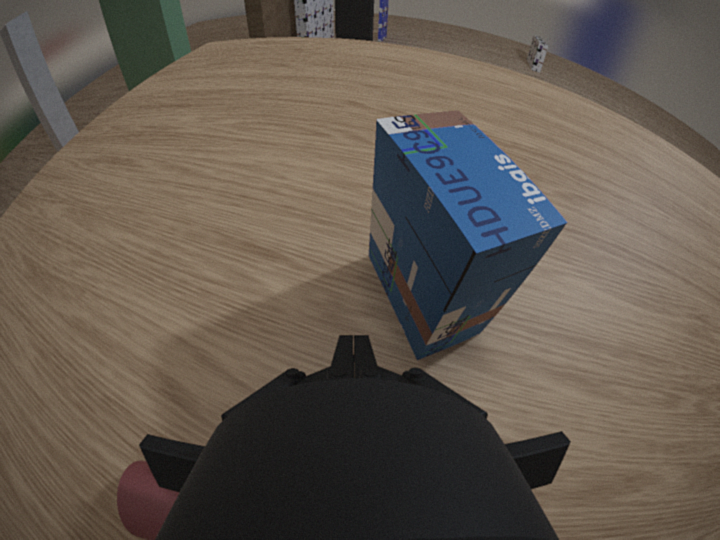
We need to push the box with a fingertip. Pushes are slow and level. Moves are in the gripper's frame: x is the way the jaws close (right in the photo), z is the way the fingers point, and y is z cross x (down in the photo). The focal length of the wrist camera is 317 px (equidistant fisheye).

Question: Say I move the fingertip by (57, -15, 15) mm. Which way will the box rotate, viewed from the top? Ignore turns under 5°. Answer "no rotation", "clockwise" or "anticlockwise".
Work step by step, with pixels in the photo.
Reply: The push goes from (353, 354) to (466, 308).
In the photo, it goes mostly right.
The center of mass is at (440, 243). Projected to the push's height, it's at (426, 282).
The push's line passes below the center of mass.
Pushing right, below the center of mass, turns it counterclockwise.
Answer: anticlockwise
